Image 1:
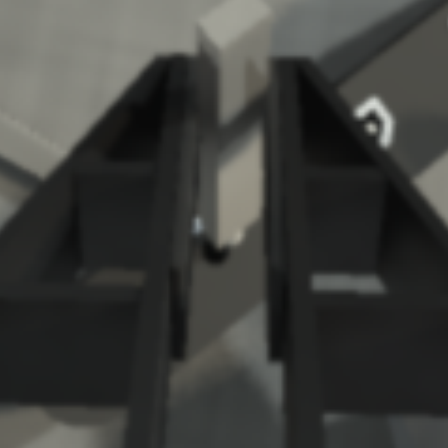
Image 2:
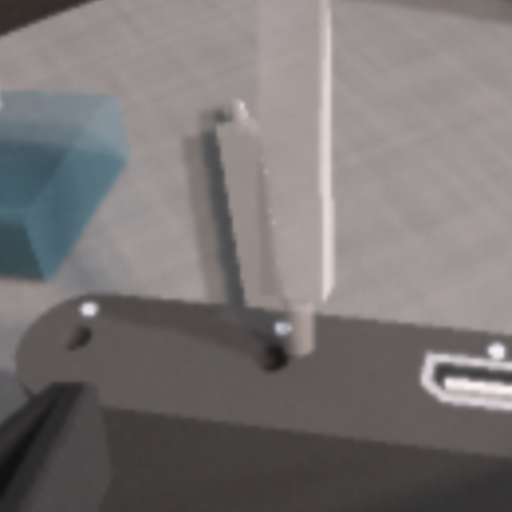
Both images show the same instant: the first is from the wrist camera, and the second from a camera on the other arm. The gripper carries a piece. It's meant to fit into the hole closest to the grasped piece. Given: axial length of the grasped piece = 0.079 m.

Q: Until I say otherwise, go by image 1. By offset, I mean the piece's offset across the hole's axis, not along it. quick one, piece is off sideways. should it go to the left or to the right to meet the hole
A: to the left

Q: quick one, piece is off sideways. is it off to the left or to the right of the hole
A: to the right

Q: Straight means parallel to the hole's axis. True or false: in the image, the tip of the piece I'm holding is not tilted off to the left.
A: True

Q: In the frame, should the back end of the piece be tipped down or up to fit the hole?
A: down

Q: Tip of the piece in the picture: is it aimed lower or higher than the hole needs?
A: lower

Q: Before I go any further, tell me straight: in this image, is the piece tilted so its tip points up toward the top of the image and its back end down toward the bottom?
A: No

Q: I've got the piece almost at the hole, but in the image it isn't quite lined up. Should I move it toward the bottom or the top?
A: bottom

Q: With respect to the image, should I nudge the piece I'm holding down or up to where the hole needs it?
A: down
